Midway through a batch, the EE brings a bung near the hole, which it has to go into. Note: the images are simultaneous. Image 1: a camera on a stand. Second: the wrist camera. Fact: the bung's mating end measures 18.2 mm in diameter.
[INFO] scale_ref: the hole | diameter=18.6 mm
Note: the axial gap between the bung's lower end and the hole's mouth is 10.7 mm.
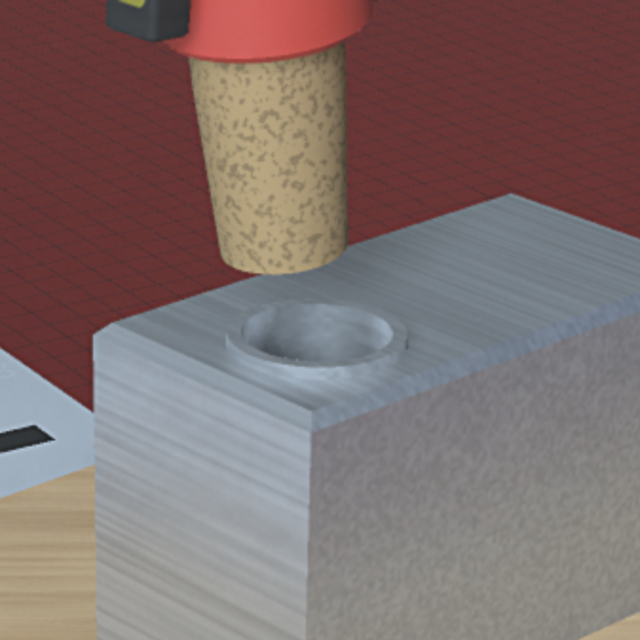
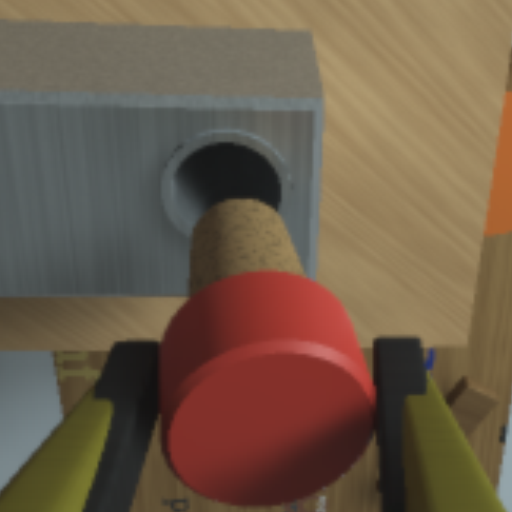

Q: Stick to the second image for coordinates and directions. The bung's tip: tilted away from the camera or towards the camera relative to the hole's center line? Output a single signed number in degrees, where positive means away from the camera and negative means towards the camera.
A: -1

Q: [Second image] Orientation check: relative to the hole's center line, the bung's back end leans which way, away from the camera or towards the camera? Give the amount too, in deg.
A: Away, 1°

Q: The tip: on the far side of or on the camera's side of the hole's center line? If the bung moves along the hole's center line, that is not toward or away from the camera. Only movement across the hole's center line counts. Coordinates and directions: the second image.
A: Far side

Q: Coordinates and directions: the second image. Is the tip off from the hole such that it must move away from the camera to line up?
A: No

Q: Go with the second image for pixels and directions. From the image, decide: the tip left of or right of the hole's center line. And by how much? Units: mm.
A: Right, 2.7 mm

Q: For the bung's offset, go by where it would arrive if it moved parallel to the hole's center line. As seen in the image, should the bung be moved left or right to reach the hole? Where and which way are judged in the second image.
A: Left

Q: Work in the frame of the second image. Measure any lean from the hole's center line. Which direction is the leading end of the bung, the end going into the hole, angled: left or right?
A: left

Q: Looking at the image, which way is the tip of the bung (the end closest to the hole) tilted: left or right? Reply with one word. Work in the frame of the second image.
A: left
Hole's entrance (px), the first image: (316, 332)
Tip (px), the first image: (284, 246)
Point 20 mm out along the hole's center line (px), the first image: (320, 176)
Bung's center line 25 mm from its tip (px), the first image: (267, 50)
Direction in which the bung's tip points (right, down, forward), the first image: [0.10, 0.84, 0.53]
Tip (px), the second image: (239, 241)
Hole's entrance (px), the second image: (226, 192)
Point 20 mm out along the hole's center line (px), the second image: (221, 250)
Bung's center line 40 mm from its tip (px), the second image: (269, 409)
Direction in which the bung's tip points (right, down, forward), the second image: [-0.21, -0.47, 0.86]
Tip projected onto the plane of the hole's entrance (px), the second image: (241, 211)
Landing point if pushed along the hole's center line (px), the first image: (282, 328)

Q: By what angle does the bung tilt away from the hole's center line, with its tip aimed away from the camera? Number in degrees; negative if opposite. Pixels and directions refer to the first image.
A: 4
